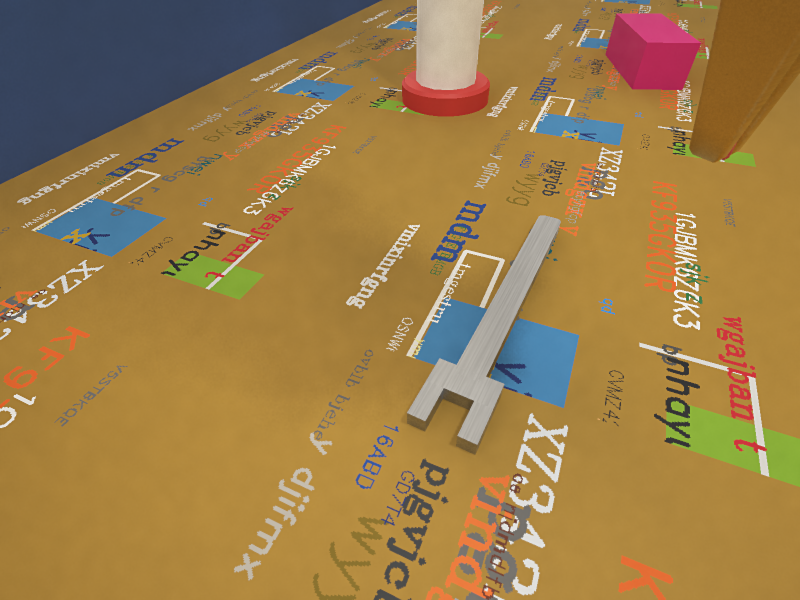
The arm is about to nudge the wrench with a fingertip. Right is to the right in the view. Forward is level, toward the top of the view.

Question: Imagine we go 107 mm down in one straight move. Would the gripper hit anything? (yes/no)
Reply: no
